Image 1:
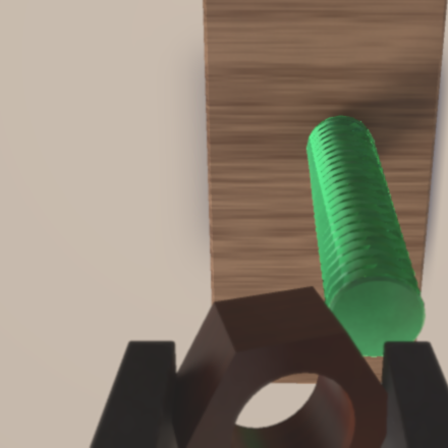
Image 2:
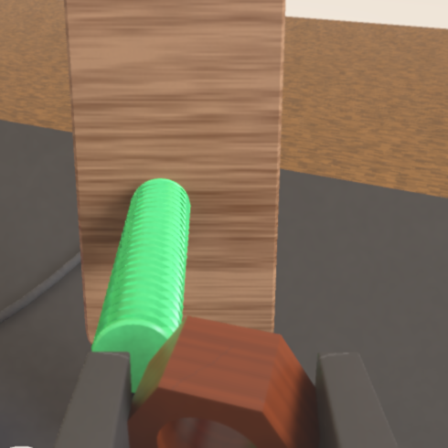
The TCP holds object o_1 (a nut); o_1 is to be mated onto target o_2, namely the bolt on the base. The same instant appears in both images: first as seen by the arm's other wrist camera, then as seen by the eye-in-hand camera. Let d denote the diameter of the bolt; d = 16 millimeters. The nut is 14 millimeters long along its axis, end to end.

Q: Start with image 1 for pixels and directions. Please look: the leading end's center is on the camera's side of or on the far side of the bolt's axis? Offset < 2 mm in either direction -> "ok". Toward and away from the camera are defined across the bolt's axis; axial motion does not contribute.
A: ok
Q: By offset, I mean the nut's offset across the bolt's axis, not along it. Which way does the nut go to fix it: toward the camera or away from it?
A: Toward the camera, 1.0 mm.
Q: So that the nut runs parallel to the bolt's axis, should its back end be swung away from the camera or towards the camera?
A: Away
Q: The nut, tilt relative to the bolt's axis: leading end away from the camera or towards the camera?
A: Away
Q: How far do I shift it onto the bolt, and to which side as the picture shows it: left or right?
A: 17.6 mm to the right
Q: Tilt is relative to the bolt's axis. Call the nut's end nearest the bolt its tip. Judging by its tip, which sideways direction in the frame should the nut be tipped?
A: Right
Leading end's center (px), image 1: (265, 374)
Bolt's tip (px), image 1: (376, 319)
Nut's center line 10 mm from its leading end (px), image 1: (286, 416)
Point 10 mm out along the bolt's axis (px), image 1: (386, 367)
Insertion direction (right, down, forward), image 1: [0.00, -0.34, 0.94]
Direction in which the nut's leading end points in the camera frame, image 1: [-0.27, -0.14, 0.95]
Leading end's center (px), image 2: (234, 379)
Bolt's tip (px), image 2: (134, 359)
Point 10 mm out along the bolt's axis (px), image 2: (127, 401)
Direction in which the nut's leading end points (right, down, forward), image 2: [0.28, -0.46, 0.85]
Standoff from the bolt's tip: 8.4 mm
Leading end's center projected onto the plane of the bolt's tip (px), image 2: (232, 345)
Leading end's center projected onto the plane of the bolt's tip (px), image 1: (265, 334)
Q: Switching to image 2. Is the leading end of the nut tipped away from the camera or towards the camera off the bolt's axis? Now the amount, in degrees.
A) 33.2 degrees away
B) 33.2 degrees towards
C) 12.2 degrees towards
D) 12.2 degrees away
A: C
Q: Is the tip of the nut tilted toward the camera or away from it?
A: toward
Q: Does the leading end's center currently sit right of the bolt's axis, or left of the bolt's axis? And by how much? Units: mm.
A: Right, 17.2 mm
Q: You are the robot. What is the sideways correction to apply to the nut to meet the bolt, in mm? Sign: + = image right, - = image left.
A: -17.2 mm
